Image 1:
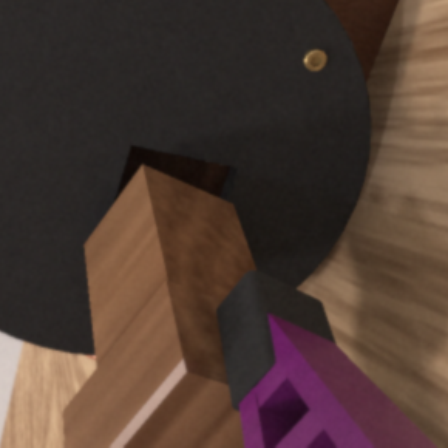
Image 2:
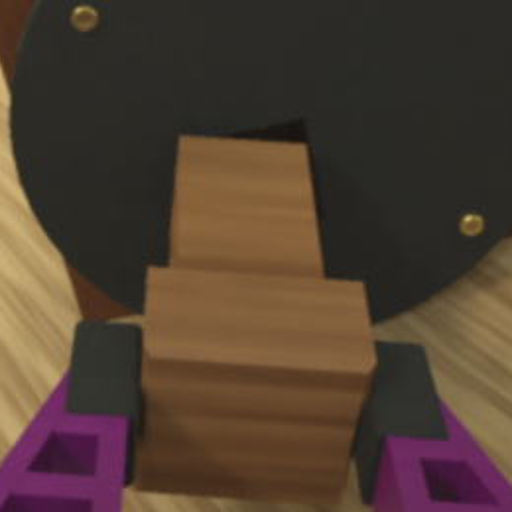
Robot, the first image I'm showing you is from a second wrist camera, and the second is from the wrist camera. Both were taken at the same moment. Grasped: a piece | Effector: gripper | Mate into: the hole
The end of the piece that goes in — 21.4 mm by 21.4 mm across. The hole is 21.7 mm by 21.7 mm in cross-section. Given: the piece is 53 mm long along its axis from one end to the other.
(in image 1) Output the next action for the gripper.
Swing the piece's tail end 3 deg left and 8 deg closer to the camera, pivoting on its leading end. Twist it 16 deg counterclockwise, as seen from its tail end. Shift the piece 2.9 mm right and 2.3 mm closer to the camera. Then push it straight in.
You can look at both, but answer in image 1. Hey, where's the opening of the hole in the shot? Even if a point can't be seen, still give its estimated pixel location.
(170, 204)
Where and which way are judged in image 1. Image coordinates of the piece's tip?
(158, 222)
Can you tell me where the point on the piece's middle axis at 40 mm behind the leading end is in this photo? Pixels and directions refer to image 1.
(195, 387)
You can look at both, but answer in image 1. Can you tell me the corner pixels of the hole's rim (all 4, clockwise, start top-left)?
(132, 146), (238, 168), (206, 259), (104, 239)
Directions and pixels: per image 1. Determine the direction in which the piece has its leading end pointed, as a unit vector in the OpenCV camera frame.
[-0.19, -0.49, 0.85]
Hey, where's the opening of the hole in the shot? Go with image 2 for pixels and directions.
(254, 184)
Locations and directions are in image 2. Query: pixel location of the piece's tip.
(235, 187)
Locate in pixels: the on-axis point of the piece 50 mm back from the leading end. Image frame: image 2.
(247, 417)
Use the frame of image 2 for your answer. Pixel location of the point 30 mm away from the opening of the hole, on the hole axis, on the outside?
(279, 288)
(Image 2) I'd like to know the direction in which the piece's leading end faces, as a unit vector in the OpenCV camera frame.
[0.05, -0.56, 0.83]
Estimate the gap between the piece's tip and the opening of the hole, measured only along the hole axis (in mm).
2.2 mm
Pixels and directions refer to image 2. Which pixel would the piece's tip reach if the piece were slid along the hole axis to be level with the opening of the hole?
(234, 180)
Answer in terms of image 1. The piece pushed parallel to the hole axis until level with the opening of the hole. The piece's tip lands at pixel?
(158, 216)
